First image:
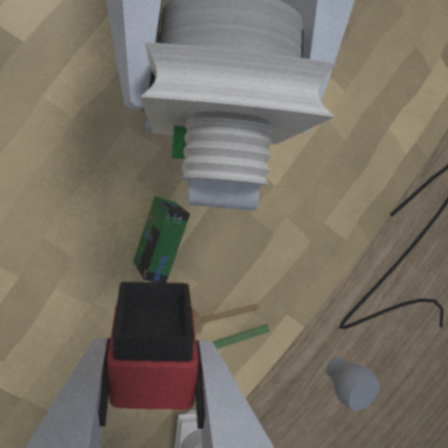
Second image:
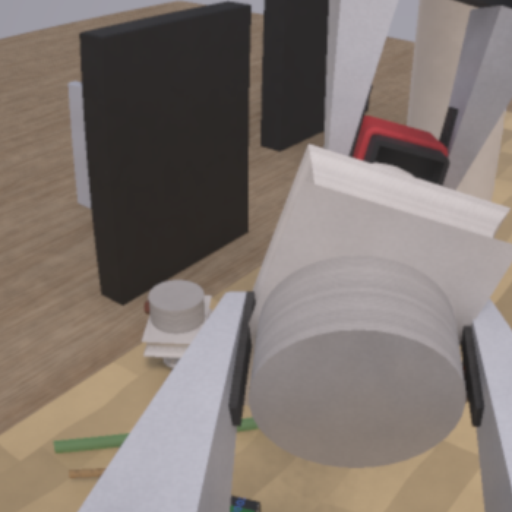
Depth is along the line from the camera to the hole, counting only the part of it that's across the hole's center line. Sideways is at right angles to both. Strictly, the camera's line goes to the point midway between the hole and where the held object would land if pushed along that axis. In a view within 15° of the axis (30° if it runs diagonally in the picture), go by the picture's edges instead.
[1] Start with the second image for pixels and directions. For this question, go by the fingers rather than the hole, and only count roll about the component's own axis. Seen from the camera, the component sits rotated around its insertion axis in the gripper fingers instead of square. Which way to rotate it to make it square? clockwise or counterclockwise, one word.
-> counterclockwise
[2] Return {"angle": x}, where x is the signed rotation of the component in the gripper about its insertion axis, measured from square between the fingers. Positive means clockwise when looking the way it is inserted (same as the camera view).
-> {"angle": 20}
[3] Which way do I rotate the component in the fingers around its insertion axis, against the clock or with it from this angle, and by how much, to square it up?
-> Against the clock, 20°
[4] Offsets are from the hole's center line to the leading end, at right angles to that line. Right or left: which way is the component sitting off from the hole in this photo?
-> left
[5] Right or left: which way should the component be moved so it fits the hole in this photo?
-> right
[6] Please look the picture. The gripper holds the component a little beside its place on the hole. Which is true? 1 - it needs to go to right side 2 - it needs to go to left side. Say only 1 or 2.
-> 1
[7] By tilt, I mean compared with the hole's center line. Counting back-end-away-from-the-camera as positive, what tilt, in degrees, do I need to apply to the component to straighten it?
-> -12 degrees
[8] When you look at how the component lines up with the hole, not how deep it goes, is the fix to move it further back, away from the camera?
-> Yes
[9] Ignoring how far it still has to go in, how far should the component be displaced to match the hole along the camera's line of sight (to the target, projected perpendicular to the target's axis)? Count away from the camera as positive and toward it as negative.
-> +10.7 mm
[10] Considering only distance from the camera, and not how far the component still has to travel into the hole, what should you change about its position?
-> Move it farther from the camera
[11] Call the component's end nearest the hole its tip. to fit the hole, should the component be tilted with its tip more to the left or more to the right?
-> left
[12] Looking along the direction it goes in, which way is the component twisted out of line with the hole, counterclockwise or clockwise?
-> It's twisted 3° clockwise out of line.
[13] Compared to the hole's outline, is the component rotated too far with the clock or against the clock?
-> with
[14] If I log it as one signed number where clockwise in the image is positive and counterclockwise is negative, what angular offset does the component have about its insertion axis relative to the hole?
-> 3°
